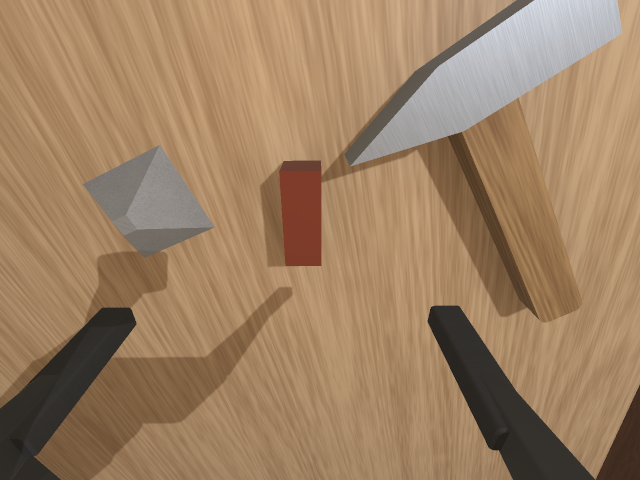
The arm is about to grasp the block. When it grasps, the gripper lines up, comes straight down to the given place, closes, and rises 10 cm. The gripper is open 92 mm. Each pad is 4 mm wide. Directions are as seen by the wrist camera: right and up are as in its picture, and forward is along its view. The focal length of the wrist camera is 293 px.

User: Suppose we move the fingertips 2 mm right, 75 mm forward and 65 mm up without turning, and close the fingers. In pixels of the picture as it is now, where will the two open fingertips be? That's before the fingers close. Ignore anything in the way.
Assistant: (222, 167) and (383, 168)

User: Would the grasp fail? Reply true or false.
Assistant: false
